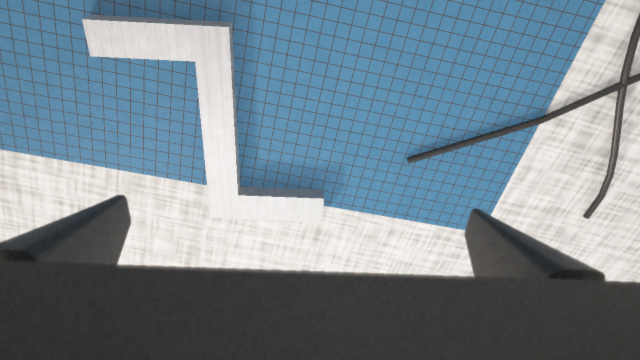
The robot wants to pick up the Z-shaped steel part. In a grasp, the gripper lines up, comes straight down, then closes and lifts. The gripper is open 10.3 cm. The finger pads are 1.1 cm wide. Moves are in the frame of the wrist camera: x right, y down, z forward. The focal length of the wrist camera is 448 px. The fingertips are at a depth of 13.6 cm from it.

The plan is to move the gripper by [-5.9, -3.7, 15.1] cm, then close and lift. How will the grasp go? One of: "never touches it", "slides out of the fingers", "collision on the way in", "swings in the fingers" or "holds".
never touches it

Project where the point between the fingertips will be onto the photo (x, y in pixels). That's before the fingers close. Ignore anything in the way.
[218, 139]

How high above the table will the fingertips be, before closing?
1.5 cm

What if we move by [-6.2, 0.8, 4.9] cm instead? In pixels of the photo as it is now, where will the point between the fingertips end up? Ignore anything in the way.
[156, 224]

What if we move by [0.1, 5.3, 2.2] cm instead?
[306, 359]

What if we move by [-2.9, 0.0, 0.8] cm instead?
[213, 213]

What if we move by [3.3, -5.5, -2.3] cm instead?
[427, 4]

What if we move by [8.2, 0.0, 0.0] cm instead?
[570, 215]

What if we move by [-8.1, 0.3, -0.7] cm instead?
[18, 227]
